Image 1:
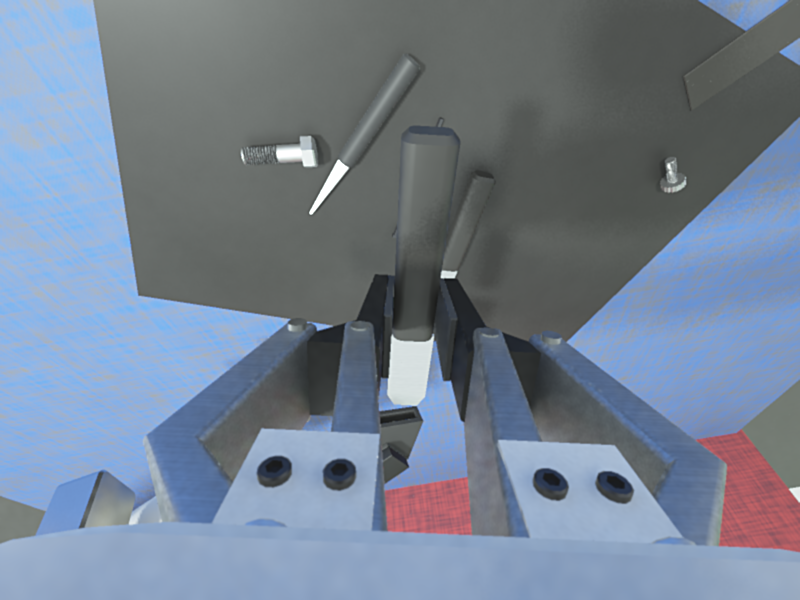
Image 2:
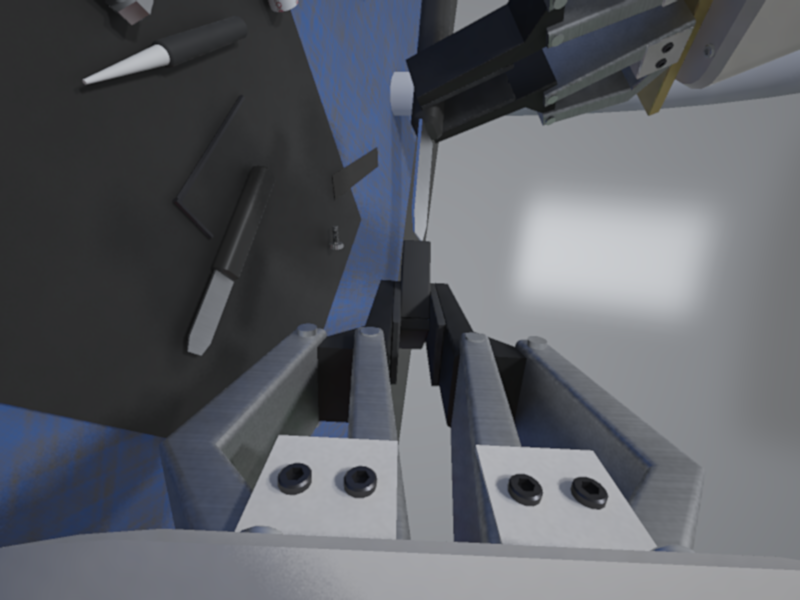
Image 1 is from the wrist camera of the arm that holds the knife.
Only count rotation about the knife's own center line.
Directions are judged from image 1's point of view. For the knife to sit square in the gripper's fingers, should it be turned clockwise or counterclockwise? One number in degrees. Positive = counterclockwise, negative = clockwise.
0
